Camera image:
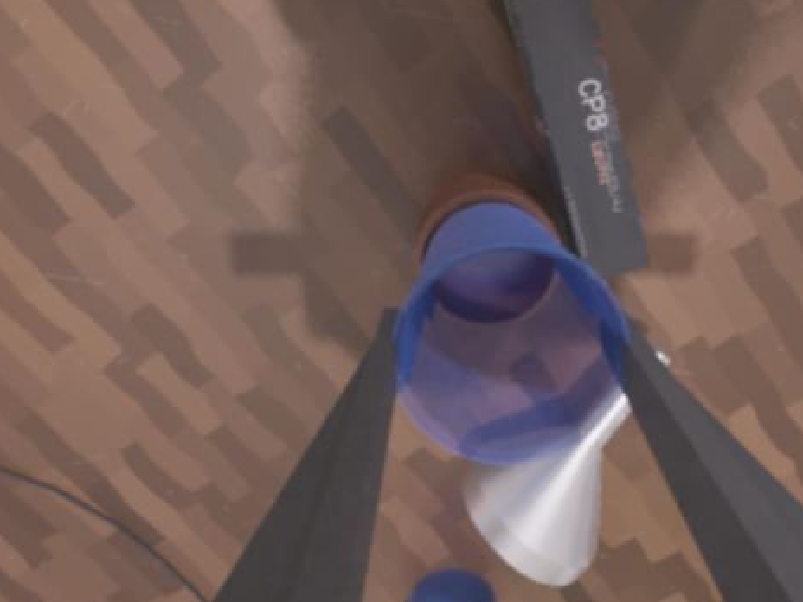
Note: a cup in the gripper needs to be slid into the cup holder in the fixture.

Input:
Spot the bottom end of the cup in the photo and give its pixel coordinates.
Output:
(491, 267)

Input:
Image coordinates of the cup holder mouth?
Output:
(488, 263)

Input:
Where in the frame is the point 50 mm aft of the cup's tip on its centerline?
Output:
(504, 329)

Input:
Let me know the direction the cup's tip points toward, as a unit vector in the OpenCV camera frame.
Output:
[0.00, -0.22, 0.98]

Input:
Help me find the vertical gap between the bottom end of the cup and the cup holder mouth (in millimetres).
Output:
14.2 mm

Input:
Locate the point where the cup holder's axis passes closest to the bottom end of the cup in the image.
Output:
(490, 279)

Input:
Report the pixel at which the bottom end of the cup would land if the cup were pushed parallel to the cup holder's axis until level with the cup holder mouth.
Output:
(489, 252)

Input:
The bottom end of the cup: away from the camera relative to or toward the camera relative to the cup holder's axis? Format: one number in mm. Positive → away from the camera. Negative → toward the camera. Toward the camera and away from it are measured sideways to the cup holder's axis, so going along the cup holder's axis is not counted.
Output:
-4.0

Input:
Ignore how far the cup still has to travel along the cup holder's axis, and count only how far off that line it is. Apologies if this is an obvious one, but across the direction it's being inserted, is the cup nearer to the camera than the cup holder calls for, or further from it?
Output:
nearer

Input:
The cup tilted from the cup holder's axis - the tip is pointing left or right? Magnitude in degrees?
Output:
Left, 0.8 deg

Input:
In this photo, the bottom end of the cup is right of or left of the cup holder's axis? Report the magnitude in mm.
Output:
Right, 0.9 mm

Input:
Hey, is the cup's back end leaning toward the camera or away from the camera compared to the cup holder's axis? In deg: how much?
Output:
Toward, 3.8 deg

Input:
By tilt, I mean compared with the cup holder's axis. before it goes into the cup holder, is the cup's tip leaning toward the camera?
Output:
no
